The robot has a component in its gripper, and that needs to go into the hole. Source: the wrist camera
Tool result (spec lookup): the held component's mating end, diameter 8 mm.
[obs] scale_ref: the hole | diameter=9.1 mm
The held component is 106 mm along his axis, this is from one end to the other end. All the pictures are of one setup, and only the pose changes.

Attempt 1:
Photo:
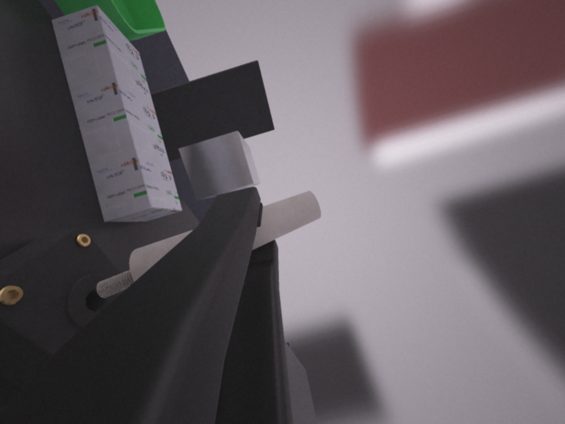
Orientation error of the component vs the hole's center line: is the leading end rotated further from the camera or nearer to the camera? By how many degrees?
nearer, 9 degrees
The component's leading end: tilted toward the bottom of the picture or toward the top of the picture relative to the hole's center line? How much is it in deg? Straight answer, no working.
down, 7 degrees
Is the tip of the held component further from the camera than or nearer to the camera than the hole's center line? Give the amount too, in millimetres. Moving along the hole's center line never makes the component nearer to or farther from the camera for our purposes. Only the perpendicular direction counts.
nearer, 0.7 mm
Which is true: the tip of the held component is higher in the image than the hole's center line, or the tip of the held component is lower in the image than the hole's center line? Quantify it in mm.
higher, 3.7 mm

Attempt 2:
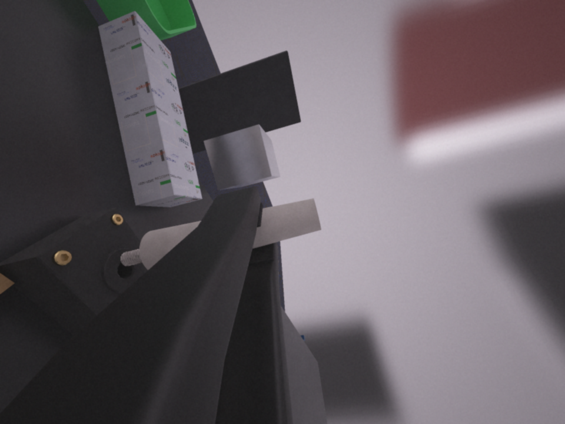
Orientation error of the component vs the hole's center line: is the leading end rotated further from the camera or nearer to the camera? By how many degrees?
further, 1 degree
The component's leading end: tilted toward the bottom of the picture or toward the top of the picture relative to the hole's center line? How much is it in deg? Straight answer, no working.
down, 1 degree
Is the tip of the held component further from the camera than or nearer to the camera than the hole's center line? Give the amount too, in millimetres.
further, 1.1 mm
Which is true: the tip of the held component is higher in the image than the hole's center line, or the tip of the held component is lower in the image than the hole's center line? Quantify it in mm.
higher, 5.6 mm

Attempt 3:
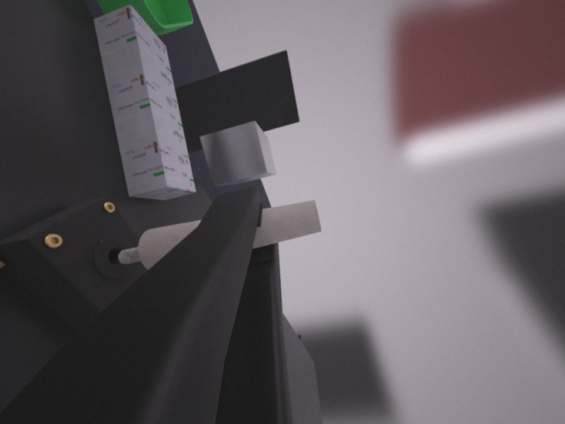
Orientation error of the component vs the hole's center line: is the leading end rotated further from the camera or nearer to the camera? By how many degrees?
0 degrees
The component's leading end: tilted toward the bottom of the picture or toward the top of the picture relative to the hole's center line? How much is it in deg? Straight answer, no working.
0 degrees
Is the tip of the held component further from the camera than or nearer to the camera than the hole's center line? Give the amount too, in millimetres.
nearer, 0.9 mm
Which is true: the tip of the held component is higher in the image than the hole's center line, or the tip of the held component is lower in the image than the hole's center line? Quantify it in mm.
lower, 1.1 mm

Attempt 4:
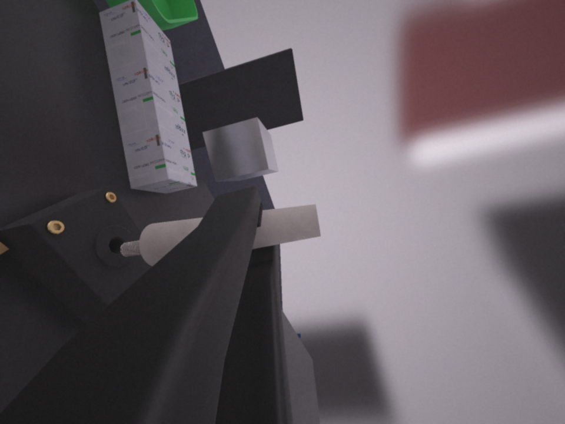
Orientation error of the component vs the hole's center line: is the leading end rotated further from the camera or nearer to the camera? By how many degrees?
further, 1 degree
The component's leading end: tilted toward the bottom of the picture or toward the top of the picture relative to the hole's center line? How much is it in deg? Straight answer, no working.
up, 2 degrees
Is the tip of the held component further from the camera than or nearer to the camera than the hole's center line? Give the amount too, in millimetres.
nearer, 0.8 mm
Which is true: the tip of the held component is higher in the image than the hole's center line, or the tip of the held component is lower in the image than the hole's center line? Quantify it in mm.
lower, 3.0 mm

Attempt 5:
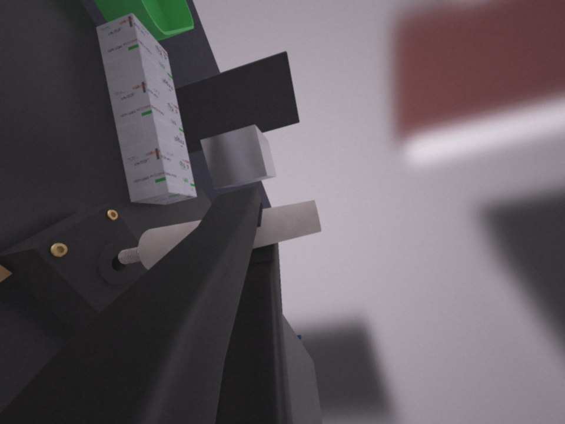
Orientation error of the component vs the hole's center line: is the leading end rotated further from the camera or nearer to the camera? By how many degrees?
0 degrees
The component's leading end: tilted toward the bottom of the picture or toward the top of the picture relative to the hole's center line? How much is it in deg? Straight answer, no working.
0 degrees
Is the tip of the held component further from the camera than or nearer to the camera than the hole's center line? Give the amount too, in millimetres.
nearer, 3.2 mm
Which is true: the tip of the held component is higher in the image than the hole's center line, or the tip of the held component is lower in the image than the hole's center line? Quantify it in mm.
higher, 2.9 mm

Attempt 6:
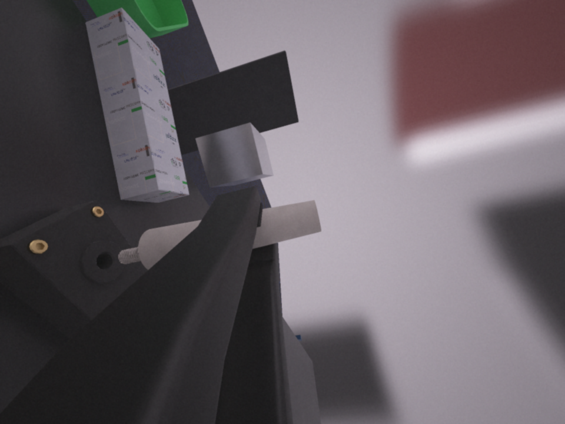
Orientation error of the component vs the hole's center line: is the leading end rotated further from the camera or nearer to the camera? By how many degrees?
0 degrees
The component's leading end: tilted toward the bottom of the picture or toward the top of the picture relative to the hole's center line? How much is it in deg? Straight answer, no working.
0 degrees
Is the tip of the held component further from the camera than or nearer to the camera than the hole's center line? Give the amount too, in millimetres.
0.0 mm
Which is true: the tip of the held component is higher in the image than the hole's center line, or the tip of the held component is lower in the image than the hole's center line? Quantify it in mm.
0.0 mm

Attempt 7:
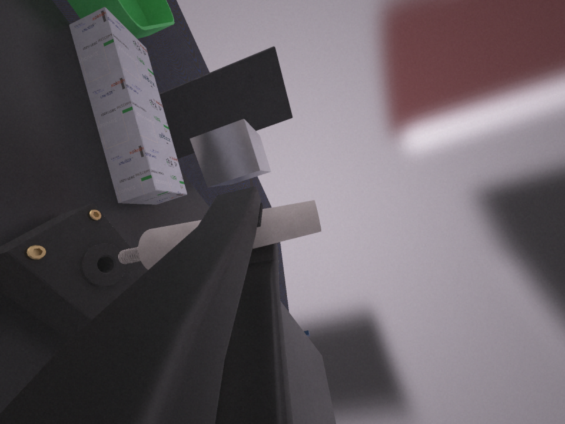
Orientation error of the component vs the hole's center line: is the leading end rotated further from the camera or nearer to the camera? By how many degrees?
0 degrees
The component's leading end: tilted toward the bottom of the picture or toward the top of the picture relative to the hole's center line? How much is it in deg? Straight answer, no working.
up, 4 degrees
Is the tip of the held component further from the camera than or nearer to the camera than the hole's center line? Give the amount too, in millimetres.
further, 1.6 mm
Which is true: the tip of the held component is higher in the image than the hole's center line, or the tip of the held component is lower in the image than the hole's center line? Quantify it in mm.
higher, 1.1 mm
